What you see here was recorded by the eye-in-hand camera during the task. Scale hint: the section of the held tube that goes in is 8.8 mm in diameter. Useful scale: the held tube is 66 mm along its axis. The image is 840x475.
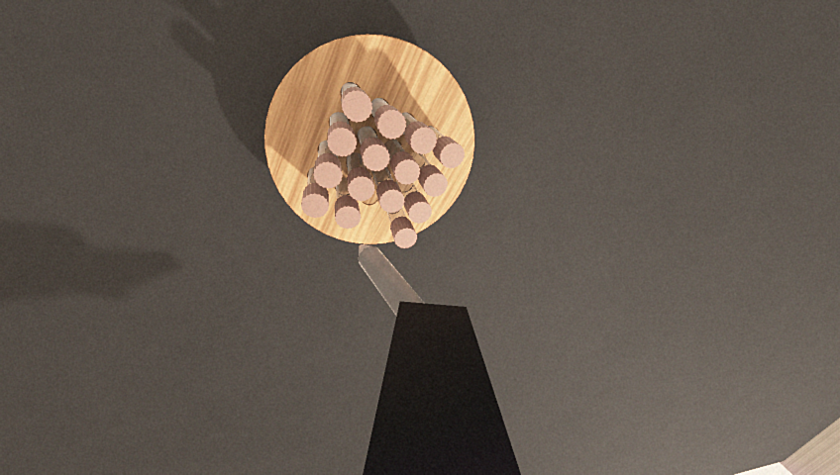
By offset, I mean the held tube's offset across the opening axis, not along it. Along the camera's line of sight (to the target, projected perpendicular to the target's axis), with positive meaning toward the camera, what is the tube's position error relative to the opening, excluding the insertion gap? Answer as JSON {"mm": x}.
{"mm": 6.1}
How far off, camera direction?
6.1 mm too close to the camera.
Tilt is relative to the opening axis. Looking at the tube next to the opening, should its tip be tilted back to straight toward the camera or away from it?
Its tip should be tilted back away from the camera.
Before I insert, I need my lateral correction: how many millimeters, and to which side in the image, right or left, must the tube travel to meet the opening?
8.2 mm, right
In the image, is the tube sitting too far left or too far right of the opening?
Left
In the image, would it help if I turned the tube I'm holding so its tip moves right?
Yes
